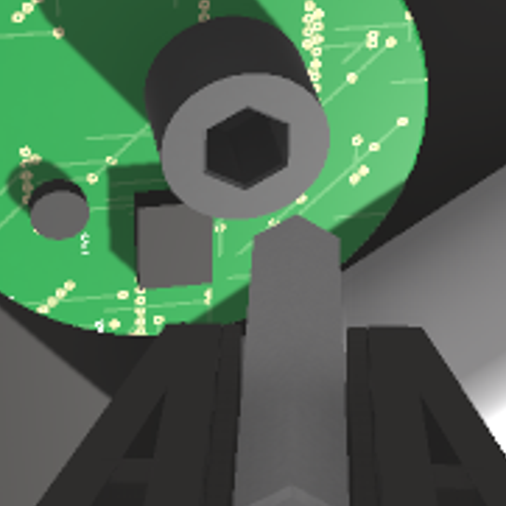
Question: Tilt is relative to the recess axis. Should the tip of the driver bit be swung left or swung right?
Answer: It should be swung left.
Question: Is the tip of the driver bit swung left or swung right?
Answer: It's swung right.
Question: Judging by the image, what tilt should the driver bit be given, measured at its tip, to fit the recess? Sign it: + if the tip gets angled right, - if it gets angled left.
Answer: -7°
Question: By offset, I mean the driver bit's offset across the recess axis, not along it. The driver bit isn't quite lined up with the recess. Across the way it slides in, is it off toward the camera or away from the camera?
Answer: toward
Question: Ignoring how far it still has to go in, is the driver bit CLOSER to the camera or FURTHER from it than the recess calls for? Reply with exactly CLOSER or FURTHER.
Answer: CLOSER
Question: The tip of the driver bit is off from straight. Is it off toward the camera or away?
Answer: away
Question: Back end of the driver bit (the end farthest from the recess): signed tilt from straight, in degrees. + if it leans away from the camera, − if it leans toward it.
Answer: -18°
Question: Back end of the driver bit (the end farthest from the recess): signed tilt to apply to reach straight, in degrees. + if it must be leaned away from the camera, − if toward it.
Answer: 18°
